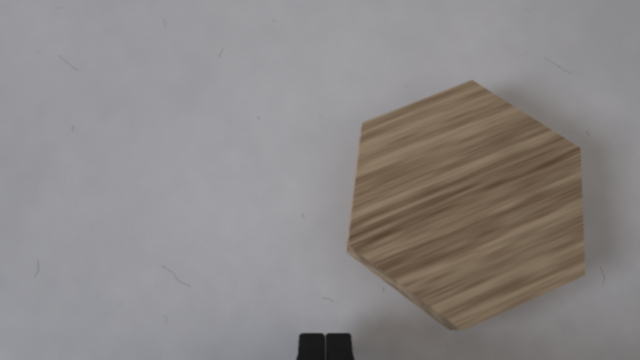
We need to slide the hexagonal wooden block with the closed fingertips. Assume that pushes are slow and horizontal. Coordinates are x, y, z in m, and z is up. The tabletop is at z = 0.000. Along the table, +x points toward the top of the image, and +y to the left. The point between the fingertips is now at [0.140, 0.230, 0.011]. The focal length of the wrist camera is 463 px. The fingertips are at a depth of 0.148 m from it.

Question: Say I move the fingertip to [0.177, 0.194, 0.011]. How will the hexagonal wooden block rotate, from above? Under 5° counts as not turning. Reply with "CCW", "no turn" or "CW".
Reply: no turn

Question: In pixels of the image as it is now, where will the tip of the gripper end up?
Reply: [430, 235]
